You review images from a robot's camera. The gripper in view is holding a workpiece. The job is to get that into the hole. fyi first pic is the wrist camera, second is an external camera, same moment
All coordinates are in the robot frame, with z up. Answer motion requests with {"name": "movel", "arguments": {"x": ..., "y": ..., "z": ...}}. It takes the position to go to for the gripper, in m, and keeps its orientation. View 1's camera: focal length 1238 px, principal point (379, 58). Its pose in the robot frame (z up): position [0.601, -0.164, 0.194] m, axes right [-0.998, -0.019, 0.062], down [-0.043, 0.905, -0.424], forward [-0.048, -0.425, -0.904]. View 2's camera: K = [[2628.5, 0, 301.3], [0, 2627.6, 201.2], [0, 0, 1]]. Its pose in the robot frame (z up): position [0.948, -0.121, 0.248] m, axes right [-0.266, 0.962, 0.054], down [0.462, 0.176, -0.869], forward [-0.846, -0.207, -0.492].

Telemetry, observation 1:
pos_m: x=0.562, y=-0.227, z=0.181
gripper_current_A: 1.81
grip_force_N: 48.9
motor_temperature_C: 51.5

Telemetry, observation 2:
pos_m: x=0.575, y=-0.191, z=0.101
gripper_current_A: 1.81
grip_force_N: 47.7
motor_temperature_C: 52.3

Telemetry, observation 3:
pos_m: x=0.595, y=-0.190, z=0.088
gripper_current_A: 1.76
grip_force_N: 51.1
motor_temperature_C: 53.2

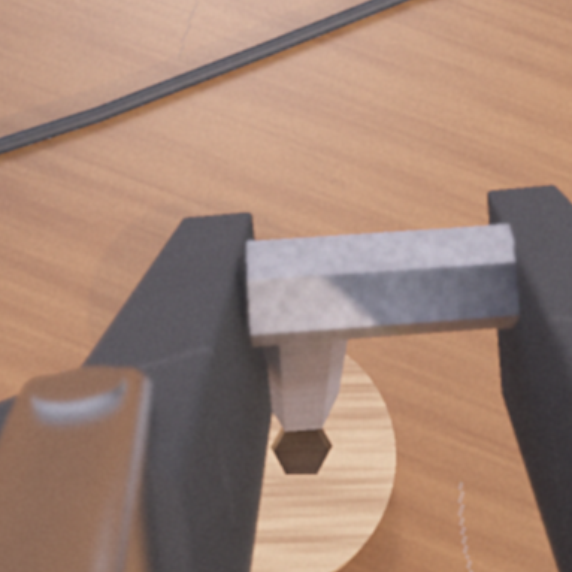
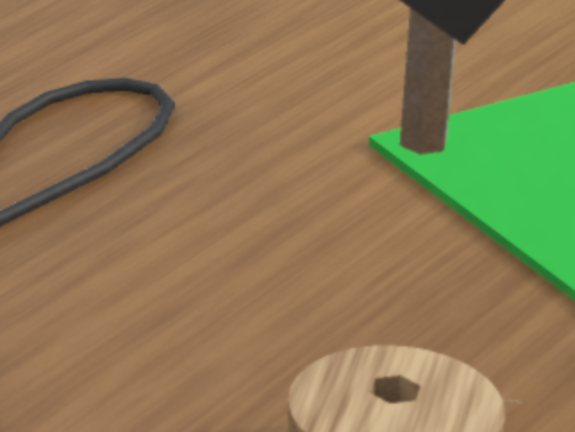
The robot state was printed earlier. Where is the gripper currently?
x=0.595, y=-0.190, z=0.088
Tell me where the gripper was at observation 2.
x=0.575, y=-0.191, z=0.101
